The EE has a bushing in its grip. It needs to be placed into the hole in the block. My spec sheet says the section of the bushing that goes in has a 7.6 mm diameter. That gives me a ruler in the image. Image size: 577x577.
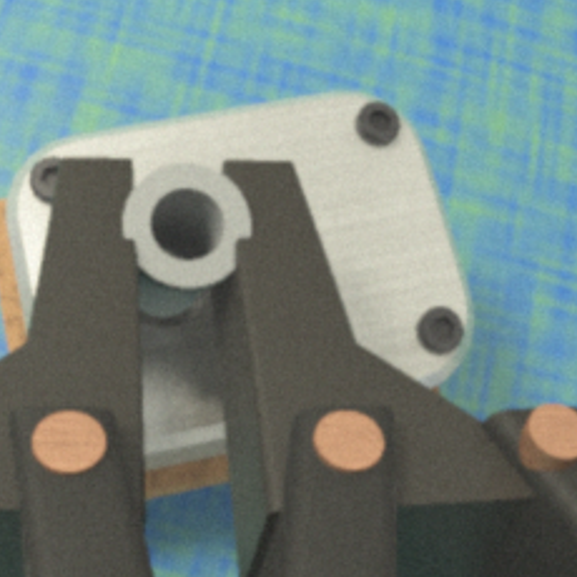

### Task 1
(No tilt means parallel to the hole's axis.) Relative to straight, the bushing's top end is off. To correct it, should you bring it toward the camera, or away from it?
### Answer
away

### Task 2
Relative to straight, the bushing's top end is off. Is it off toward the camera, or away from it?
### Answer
toward
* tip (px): x=163, y=278
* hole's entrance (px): x=162, y=284
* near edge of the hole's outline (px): x=148, y=325
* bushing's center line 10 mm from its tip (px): x=174, y=254
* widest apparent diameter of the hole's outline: 89 px
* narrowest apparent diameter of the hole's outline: 85 px
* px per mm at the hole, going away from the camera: 9.6
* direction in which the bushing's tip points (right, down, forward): [-0.01, 0.29, 0.96]
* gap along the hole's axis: 2.0 mm
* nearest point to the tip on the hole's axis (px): x=164, y=278
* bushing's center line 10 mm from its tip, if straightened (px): x=173, y=248
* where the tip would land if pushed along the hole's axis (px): x=161, y=284
